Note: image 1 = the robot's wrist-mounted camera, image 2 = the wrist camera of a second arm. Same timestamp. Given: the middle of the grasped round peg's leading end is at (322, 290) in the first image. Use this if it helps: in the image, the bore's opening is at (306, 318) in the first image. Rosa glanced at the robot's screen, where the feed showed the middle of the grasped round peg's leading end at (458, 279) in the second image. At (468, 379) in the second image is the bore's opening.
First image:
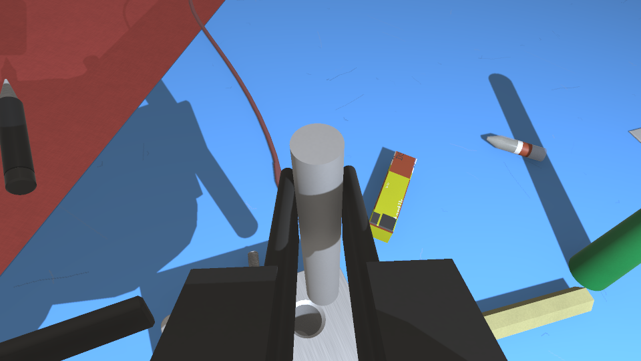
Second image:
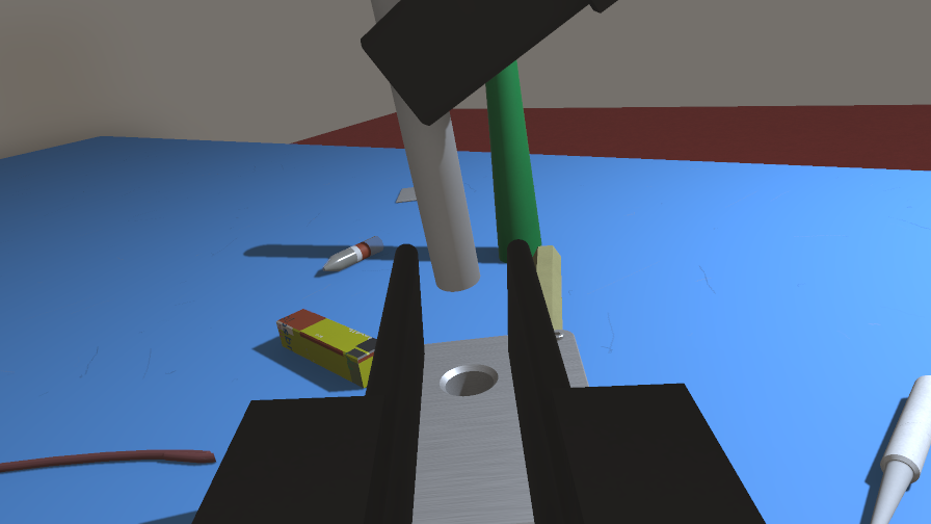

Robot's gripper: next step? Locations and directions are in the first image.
Tilt the grasped round peg's rear end 9° right and 5° away from the camera, pivoting on its tip. Move the grasped round peg 2.4 mm left and 0.8 mm towards the camera. Then slide it straight in.
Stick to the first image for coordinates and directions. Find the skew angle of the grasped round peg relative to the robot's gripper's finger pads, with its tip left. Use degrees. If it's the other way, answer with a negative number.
0
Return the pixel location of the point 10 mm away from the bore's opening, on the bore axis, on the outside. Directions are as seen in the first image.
(309, 310)
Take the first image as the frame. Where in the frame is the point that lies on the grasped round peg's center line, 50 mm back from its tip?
(320, 223)
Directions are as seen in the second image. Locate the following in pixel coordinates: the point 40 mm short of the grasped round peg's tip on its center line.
(429, 143)
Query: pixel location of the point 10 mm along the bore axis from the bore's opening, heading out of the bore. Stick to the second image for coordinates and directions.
(464, 349)
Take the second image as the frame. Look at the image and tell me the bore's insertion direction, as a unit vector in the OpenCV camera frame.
[0.13, 0.92, 0.36]
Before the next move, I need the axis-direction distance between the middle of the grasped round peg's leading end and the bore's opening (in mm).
30.7 mm
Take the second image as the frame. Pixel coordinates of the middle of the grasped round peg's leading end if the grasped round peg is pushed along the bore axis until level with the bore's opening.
(472, 375)
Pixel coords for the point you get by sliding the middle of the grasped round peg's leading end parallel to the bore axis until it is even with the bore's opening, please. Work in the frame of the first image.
(312, 318)
